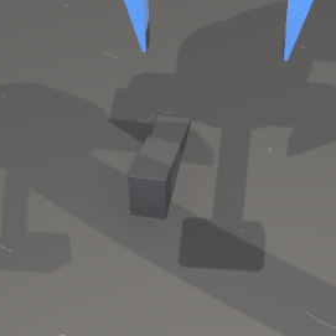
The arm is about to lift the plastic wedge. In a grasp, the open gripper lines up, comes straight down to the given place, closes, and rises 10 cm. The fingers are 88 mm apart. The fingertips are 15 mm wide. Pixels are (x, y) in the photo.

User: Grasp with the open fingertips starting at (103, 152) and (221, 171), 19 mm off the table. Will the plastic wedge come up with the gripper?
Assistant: Yes.
